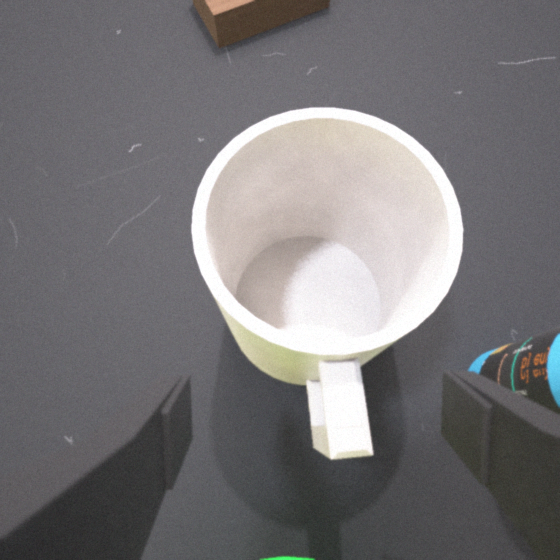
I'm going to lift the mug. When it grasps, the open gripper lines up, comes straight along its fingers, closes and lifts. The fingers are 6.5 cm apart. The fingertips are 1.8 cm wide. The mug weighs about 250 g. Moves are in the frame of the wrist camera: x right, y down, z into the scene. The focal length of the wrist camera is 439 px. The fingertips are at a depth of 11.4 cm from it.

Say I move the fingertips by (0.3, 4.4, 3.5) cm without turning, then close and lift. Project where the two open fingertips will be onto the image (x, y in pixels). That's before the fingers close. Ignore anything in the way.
(220, 507) and (411, 503)

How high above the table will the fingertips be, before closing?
5.6 cm

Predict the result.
The fingers miss it, and close on air.

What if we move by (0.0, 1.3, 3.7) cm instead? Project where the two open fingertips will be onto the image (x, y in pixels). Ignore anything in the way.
(213, 412) and (401, 409)

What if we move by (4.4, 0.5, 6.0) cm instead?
(332, 376) and (496, 373)

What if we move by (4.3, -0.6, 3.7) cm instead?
(337, 357) and (525, 354)

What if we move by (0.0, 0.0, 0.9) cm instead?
(198, 397) and (429, 393)

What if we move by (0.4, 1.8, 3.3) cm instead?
(222, 432) and (415, 429)

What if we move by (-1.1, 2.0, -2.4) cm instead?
(113, 533) and (427, 528)
